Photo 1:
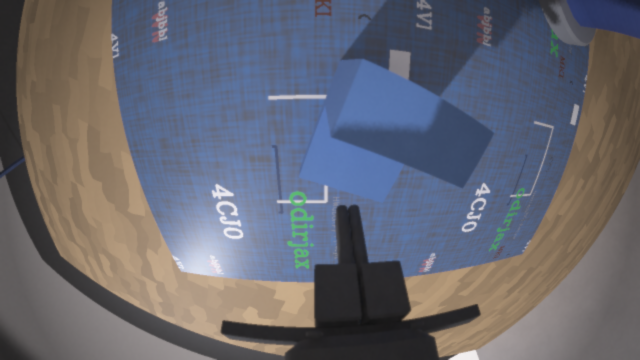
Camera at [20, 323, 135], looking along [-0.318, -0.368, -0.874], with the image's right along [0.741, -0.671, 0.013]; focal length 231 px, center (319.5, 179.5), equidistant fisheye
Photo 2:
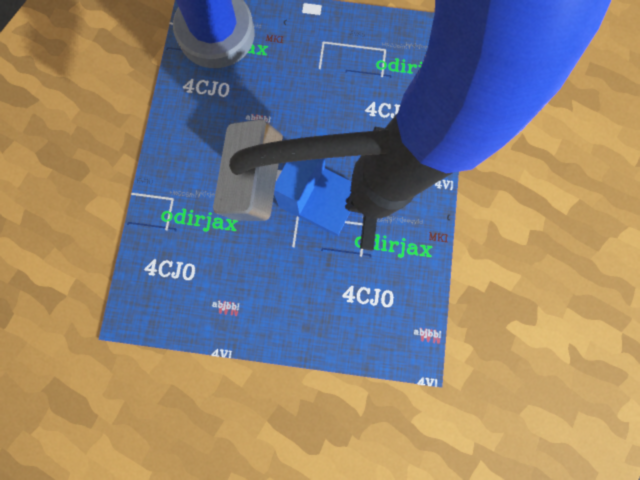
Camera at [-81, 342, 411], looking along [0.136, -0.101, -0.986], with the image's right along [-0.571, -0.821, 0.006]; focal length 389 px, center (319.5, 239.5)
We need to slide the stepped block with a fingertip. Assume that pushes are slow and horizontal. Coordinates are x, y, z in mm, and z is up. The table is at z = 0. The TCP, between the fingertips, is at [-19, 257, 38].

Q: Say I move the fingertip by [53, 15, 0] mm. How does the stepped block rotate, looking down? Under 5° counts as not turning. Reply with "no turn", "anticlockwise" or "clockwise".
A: anticlockwise

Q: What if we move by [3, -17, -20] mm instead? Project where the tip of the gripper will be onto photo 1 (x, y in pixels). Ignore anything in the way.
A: [363, 208]

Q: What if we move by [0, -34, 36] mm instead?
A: [394, 295]

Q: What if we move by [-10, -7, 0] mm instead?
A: [340, 231]

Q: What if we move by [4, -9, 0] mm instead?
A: [362, 220]
